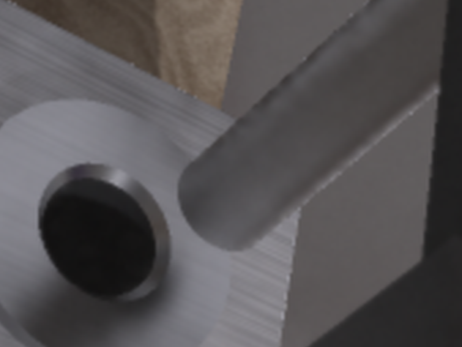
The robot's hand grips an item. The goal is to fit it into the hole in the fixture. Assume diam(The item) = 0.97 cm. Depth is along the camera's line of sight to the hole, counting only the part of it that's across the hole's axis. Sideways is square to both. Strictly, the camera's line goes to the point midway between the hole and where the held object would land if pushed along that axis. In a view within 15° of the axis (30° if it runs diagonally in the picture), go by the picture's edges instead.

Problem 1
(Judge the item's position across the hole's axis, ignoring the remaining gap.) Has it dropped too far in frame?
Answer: Yes

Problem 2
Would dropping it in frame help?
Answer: No

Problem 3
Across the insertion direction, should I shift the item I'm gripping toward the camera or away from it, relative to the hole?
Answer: I should shift it toward the camera.

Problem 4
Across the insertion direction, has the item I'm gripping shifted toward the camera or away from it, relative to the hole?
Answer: It has shifted away from the camera.

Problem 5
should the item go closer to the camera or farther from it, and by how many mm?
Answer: closer to the camera, 6.4 mm

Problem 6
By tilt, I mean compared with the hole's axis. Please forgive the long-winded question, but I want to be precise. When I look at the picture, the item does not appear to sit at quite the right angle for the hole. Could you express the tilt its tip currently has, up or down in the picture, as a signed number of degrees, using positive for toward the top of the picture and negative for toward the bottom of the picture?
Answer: -2.9°

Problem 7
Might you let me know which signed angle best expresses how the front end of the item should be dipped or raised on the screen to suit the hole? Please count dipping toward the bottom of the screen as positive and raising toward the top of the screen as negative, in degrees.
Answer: -2.9°

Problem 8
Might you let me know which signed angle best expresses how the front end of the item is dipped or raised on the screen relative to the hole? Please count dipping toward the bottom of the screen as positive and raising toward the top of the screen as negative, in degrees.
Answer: +2.9°
